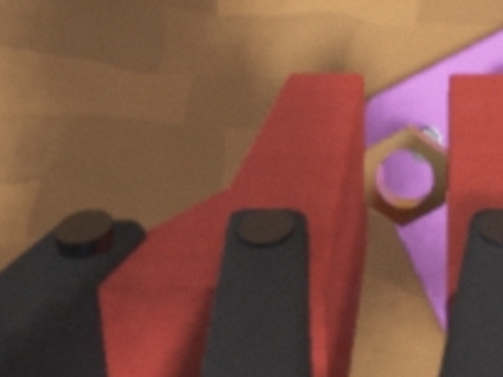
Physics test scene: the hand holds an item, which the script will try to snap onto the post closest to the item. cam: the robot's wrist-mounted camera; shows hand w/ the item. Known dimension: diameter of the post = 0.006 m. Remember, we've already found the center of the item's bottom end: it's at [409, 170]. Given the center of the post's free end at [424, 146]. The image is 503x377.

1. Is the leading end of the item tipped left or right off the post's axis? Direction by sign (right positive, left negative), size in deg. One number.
4

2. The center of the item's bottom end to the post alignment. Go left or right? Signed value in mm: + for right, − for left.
0.0

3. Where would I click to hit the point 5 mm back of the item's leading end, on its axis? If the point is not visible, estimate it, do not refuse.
[404, 178]

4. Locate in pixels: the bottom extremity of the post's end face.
[424, 162]

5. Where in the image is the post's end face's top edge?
[424, 129]

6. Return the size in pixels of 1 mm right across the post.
5.5

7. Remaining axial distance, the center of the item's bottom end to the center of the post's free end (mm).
Unclear from nearly end-on: probably 46 to 66 mm. A look from the side would help.

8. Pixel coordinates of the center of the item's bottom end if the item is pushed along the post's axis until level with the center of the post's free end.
[424, 146]

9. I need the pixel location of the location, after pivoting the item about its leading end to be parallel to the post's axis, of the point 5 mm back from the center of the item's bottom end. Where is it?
[407, 173]
